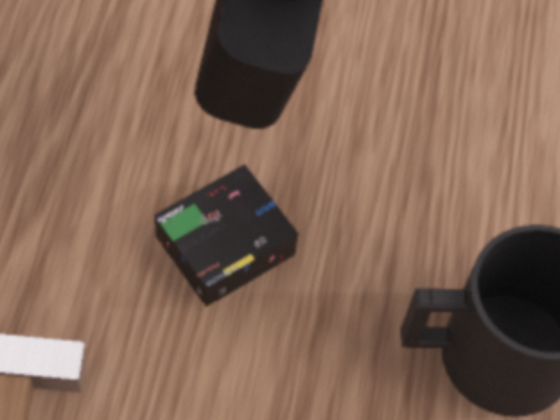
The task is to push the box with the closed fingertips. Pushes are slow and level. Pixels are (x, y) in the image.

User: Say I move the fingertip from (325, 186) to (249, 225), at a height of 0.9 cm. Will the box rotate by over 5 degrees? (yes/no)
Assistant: no
